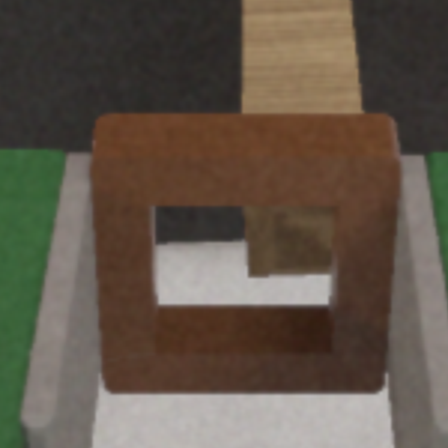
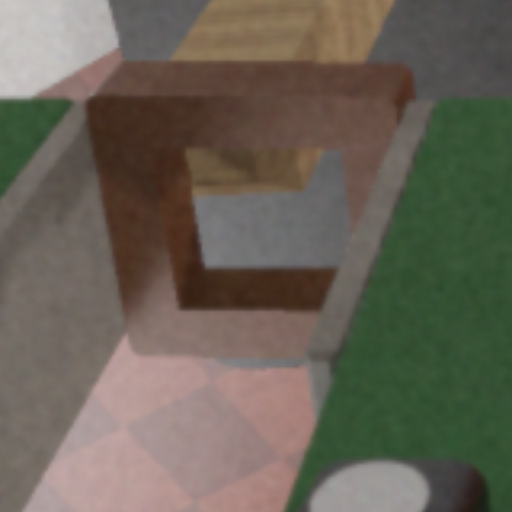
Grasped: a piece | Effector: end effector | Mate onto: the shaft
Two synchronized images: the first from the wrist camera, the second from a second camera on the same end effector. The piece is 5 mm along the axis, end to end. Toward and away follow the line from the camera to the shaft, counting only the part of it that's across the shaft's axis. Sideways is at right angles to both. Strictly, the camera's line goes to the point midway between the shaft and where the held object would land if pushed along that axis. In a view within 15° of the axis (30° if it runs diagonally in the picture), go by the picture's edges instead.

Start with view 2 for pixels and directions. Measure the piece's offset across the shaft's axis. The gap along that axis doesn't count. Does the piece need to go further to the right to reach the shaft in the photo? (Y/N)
N
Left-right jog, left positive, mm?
4.3 mm
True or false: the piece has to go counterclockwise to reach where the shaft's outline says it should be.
True.
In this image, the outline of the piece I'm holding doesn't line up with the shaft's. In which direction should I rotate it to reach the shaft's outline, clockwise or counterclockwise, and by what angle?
Counterclockwise, 3°.
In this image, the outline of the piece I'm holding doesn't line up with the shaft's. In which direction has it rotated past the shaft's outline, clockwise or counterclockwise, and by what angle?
Clockwise, 3°.
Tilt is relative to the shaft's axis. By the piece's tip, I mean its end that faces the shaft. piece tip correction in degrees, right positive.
-2
